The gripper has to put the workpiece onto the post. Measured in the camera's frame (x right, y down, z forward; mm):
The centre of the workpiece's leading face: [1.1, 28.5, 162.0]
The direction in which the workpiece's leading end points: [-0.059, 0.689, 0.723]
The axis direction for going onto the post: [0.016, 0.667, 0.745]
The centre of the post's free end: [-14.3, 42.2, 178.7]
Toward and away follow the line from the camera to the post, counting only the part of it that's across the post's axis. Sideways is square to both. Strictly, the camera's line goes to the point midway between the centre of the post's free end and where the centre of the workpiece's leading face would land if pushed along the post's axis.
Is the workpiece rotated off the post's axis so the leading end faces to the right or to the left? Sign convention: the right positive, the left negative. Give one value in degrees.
-4
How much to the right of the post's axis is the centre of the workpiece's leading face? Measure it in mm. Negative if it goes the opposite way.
15.6
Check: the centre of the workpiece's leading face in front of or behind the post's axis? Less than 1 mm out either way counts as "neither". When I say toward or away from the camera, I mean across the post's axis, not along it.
in front
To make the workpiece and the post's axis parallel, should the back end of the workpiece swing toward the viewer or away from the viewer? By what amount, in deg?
toward, 1 deg
